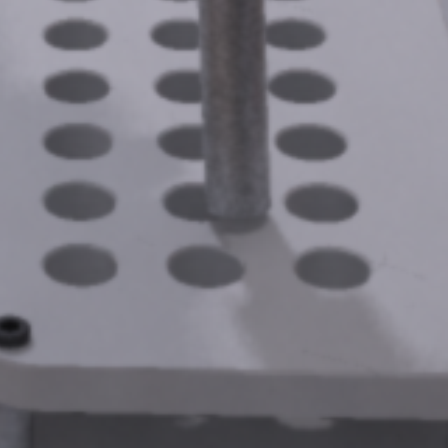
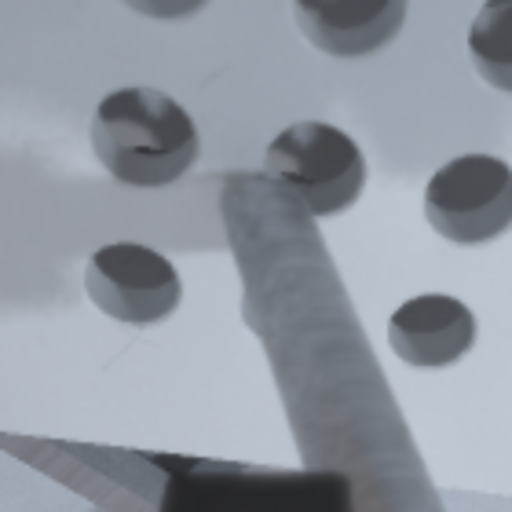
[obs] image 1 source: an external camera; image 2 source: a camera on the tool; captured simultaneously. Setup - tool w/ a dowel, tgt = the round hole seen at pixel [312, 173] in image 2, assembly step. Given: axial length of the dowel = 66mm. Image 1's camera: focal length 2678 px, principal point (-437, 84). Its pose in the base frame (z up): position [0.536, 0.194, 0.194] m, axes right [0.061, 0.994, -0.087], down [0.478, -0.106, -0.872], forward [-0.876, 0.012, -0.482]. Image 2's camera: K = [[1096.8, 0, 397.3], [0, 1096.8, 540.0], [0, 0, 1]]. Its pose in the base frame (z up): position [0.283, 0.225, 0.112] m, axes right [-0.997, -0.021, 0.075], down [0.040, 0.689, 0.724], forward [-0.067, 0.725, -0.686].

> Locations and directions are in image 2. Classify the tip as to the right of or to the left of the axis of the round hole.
Left

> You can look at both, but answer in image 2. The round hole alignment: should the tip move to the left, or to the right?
Right

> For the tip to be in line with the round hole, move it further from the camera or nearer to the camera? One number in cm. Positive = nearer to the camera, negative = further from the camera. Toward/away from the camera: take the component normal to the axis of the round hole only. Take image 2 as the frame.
0.3

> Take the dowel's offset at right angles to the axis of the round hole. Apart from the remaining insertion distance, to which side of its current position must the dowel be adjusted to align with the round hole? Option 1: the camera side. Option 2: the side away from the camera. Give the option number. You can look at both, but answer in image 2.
1

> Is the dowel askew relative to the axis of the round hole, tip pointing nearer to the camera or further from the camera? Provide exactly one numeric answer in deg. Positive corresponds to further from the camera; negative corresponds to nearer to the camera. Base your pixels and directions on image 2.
1

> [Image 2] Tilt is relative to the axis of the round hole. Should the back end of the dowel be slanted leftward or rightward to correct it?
It should be slanted leftward.

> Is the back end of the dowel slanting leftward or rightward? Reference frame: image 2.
It slants rightward.
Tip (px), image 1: (238, 206)
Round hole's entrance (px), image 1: (199, 201)
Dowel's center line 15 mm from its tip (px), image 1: (233, 78)
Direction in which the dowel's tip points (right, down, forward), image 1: [0.11, 0.95, 0.30]
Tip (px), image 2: (267, 219)
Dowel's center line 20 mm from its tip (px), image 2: (323, 364)
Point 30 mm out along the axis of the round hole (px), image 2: (323, 416)
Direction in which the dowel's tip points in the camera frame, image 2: [-0.27, -0.69, 0.67]
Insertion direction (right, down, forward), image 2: [-0.08, -0.72, 0.69]
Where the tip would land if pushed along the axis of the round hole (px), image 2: (267, 211)
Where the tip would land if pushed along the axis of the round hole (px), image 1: (237, 215)

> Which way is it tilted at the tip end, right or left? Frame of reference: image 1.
right

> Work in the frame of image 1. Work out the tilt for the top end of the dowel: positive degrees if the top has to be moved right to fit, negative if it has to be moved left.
+4°
